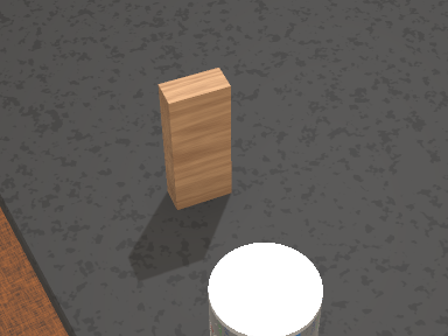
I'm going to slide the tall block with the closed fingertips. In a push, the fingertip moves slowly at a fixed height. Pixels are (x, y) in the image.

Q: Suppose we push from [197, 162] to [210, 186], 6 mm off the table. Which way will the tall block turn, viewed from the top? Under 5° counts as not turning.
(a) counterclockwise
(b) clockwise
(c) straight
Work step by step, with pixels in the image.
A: In the image, it goes mostly down.
The center of mass is at [197, 142]. Projected to the push's height, it's at [199, 187].
The push's line passes right of the center of mass.
Pushing down, right of the center of mass, turns it clockwise.
Answer: b
